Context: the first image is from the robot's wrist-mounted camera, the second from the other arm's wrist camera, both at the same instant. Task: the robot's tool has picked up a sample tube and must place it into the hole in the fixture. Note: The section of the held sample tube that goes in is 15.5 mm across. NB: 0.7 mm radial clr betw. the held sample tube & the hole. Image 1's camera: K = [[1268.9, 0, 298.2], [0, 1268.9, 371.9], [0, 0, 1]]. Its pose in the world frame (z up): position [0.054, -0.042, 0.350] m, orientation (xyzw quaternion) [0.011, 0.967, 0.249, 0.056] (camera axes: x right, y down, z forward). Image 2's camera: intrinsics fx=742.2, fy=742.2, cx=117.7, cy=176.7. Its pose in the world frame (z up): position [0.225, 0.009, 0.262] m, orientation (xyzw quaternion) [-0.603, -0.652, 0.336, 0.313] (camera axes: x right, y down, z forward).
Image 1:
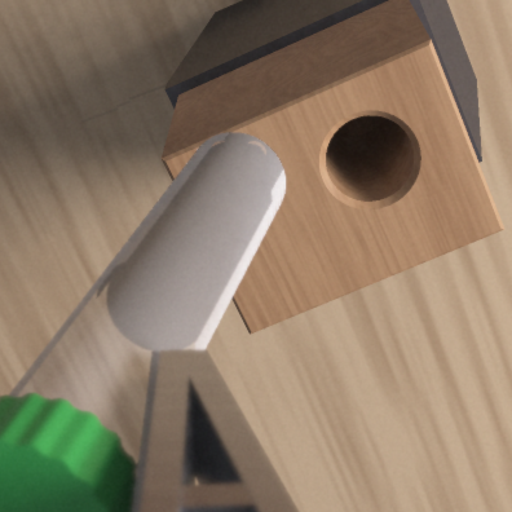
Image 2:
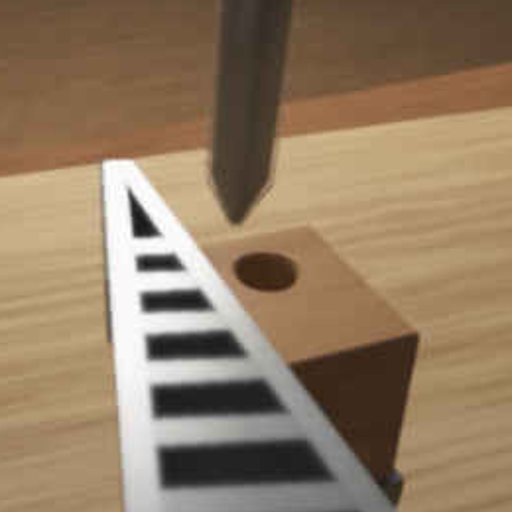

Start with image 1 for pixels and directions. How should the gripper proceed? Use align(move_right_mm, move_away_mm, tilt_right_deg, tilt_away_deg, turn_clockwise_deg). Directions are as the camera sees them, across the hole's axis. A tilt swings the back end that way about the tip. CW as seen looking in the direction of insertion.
align(20.1, 12.4, 11, -1, 0)
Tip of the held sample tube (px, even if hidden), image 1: (254, 152)
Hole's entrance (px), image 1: (370, 160)
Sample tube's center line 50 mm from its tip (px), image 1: (178, 271)
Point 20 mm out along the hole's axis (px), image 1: (378, 193)
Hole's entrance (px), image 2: (266, 271)
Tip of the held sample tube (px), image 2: (234, 221)
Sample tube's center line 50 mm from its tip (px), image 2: (254, 33)
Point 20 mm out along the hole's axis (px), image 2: (271, 209)
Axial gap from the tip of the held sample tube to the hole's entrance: 2.88 cm
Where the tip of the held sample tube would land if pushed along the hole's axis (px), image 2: (230, 317)
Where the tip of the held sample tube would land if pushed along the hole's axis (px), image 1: (256, 108)
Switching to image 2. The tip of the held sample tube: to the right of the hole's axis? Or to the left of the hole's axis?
Left
